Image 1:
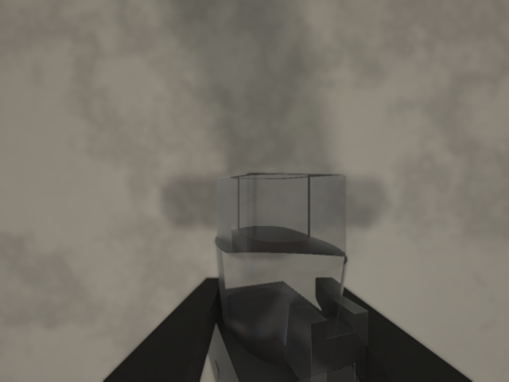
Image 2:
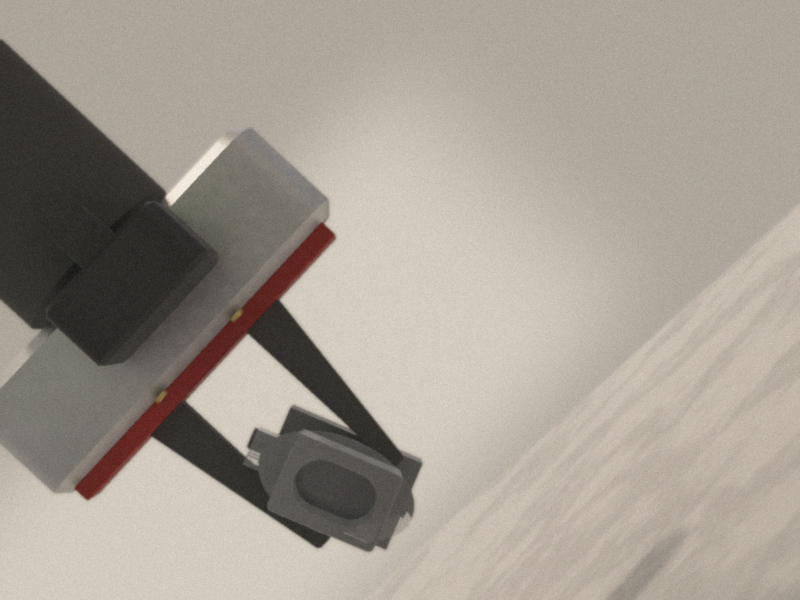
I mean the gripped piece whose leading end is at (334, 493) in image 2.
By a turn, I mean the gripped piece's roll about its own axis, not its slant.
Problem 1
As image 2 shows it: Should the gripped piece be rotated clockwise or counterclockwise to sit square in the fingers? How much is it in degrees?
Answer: 20° clockwise
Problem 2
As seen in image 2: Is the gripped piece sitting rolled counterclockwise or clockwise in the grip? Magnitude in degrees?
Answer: 20° counterclockwise
